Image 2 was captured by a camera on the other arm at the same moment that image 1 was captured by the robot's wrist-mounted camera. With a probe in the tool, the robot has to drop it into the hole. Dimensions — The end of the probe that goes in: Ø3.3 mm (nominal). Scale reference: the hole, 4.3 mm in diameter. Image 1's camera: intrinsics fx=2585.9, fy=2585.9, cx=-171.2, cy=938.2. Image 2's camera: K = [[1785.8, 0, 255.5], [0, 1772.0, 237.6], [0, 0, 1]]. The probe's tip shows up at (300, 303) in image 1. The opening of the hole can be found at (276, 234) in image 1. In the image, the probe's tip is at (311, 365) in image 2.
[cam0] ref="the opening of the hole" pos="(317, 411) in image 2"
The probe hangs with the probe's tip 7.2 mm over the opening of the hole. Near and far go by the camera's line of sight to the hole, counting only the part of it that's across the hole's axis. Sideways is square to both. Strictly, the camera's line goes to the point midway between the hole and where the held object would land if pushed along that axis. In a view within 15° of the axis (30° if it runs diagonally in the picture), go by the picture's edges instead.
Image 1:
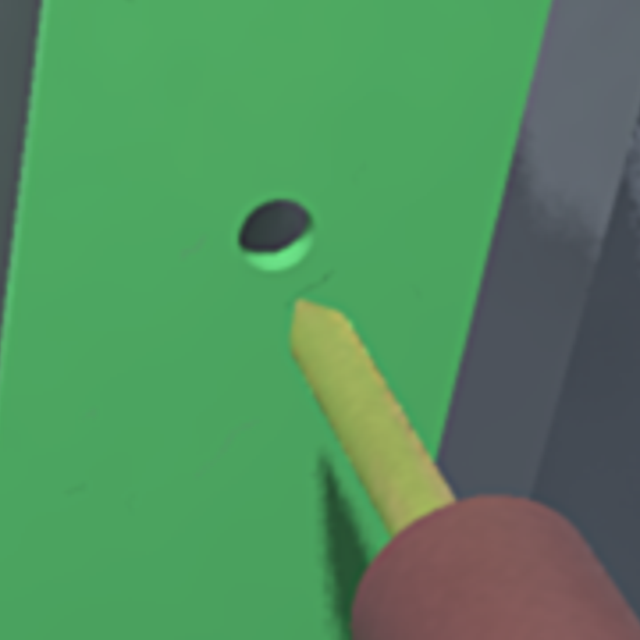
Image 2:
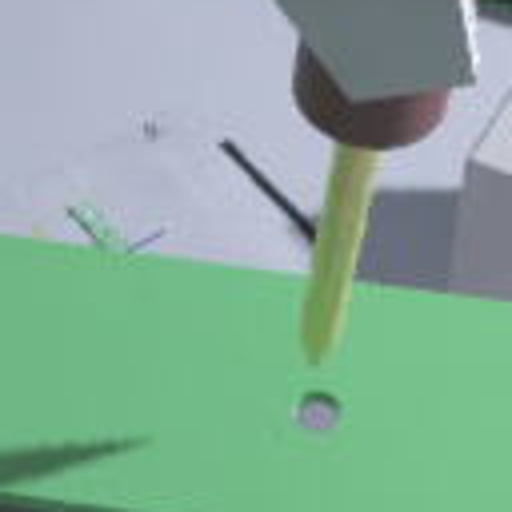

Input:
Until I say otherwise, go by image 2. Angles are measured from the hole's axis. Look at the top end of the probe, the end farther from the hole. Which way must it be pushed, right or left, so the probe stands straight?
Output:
Left
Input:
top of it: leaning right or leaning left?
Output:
right
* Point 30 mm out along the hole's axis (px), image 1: (391, 520)
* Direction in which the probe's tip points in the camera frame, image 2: [-0.09, 0.59, 0.80]
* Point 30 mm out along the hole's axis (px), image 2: (322, 193)
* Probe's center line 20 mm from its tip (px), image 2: (342, 222)
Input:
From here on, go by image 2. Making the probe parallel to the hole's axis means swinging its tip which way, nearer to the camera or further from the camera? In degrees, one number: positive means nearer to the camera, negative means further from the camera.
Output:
1
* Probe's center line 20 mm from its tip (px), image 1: (389, 460)
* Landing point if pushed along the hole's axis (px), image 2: (311, 411)
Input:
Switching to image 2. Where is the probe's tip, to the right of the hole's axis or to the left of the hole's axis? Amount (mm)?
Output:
0.5 mm left
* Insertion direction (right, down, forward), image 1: [-0.05, -0.66, 0.75]
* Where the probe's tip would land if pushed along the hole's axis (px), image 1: (276, 243)
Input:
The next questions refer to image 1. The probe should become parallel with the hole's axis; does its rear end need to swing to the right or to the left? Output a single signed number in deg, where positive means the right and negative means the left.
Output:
-3
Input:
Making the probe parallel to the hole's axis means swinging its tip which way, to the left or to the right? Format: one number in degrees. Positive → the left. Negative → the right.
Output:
-3
